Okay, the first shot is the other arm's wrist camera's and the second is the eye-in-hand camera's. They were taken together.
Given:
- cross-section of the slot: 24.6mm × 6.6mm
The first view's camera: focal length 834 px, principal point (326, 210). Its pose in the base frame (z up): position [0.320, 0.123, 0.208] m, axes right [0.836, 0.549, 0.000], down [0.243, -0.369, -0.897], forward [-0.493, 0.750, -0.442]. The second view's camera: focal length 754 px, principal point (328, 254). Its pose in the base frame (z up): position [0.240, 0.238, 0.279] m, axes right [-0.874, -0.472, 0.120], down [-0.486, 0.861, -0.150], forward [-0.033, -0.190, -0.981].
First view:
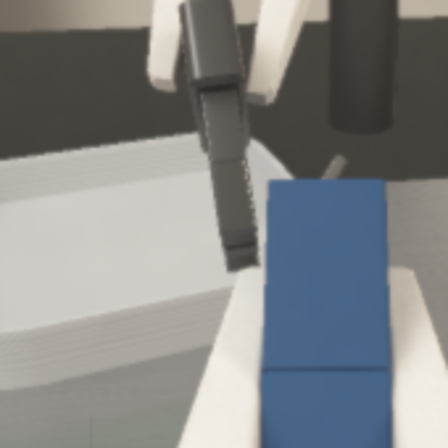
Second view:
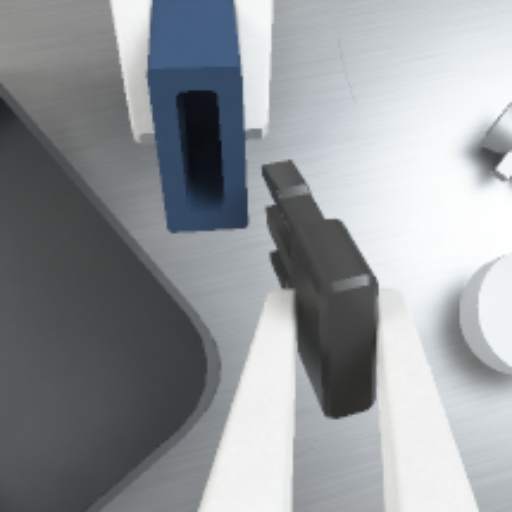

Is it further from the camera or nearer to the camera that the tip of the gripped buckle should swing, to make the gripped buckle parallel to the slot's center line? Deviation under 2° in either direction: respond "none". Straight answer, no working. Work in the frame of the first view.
nearer

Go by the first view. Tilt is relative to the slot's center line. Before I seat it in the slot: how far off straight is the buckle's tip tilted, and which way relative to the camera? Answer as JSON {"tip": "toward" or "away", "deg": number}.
{"tip": "away", "deg": 3.3}

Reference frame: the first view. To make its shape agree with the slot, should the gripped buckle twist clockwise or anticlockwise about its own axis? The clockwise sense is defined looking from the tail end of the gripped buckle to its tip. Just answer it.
clockwise

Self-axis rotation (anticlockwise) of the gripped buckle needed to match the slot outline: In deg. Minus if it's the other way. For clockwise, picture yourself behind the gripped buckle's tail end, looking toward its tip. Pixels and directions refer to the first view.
-2.9

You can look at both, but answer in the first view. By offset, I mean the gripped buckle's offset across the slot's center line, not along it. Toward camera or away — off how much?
13 mm away from the camera.

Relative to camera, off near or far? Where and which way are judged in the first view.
Far

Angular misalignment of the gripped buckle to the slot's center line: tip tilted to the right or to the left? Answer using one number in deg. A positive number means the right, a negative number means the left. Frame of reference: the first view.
10.1

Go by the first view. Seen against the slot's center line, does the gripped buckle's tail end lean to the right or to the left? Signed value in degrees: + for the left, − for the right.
10.1

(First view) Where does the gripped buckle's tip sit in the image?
(241, 252)

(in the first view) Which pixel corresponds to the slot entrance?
(326, 229)

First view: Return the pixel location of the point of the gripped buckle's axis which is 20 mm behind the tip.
(224, 135)

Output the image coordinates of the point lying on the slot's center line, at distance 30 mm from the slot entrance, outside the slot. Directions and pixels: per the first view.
(326, 49)

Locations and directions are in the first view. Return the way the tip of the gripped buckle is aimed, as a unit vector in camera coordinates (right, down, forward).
[0.17, 0.93, -0.33]

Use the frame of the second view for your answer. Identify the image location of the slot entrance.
(202, 156)

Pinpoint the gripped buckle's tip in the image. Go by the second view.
(280, 212)

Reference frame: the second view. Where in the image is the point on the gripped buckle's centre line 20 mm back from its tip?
(314, 280)

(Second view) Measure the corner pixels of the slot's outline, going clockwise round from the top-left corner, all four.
(175, 91), (217, 89), (225, 212), (188, 214)

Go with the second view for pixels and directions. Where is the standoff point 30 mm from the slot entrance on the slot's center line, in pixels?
(206, 276)

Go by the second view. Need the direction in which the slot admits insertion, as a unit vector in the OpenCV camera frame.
[-0.14, -0.66, 0.74]

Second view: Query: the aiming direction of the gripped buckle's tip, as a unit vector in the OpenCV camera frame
[-0.31, -0.58, 0.75]

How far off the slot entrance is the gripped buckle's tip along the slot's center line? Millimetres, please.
1 mm

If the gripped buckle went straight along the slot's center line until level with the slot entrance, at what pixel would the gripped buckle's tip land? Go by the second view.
(280, 208)

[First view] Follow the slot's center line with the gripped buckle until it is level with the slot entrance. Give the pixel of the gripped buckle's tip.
(241, 259)
